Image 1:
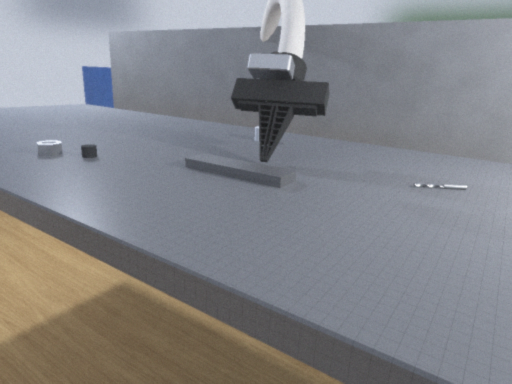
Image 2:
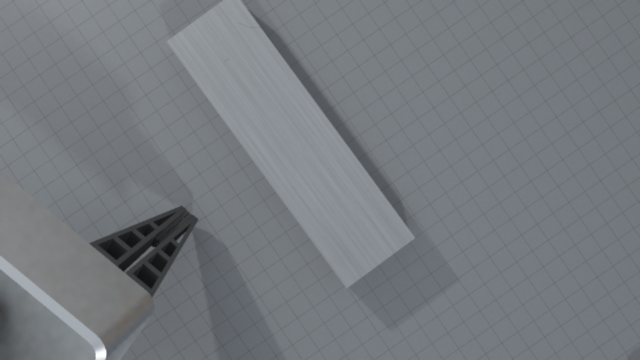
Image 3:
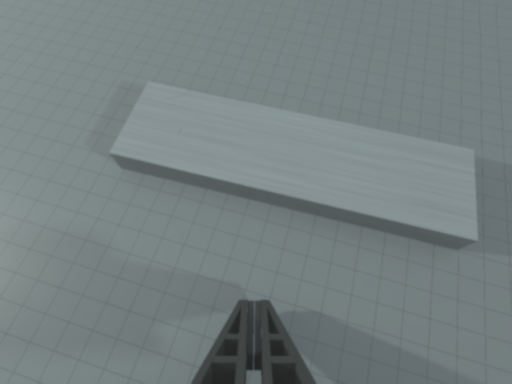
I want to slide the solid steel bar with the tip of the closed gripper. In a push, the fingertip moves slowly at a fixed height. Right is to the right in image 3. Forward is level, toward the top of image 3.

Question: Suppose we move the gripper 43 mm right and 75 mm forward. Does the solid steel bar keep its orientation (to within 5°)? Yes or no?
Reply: No

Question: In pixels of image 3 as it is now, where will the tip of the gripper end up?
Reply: (346, 139)

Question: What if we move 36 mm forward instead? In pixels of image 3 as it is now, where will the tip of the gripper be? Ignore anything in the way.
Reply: (254, 216)
